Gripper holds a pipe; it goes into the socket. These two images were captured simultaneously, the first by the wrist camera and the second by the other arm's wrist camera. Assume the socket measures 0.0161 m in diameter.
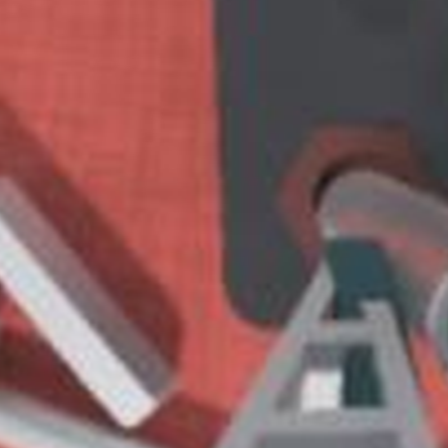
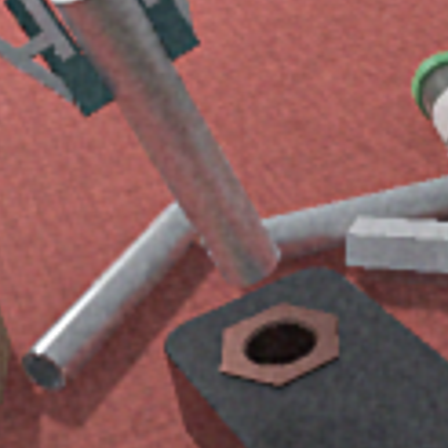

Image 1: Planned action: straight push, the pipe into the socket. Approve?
No. Swing the pipe's rear end 16 degrees left, pivoting on its tip. Shift the pipe 3.4 mm left. Then slide it straight in.
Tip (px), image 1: [361, 213]
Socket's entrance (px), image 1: [358, 200]
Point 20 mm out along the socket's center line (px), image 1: [343, 214]
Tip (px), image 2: [251, 264]
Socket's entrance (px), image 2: [280, 342]
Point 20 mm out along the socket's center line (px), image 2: [266, 270]
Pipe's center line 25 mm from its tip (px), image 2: [201, 180]
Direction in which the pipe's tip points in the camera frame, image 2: [0.32, 0.74, 0.59]
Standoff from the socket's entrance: 23.6 mm
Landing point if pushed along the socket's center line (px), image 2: [268, 349]
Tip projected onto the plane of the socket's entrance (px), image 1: [377, 196]
